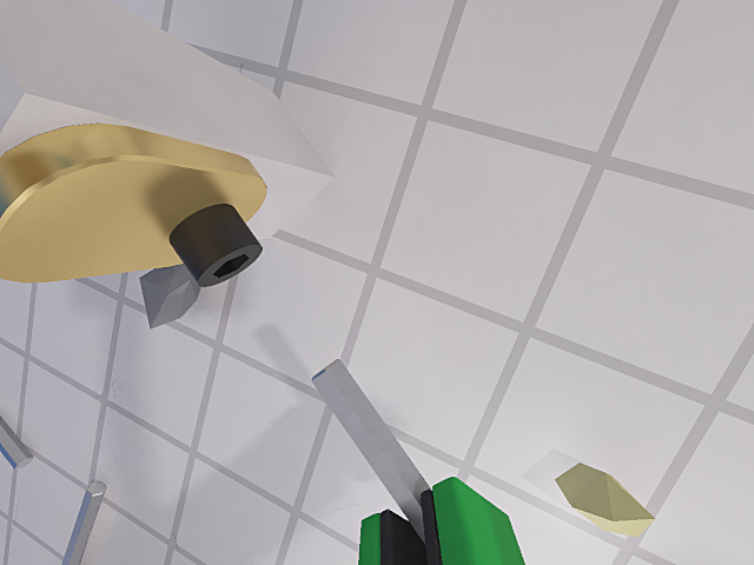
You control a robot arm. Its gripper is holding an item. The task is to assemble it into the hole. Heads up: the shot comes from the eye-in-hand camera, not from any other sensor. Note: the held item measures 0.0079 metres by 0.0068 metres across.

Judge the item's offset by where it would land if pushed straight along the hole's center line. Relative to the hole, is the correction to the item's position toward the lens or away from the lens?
Away from the lens

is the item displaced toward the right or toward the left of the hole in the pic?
toward the right
